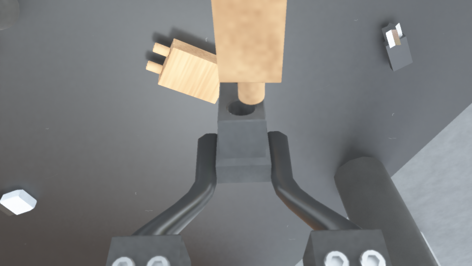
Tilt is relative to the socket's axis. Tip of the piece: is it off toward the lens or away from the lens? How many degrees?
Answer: Away from the lens, 8.3°

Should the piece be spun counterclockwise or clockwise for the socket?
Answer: Counterclockwise

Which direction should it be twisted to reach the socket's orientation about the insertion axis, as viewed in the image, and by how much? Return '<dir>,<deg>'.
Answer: counterclockwise,4.0

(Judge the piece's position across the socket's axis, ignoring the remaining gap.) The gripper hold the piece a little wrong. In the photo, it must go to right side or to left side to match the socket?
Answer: Left side

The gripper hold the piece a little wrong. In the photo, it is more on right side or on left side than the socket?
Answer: Right side

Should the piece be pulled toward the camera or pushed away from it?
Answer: pulled
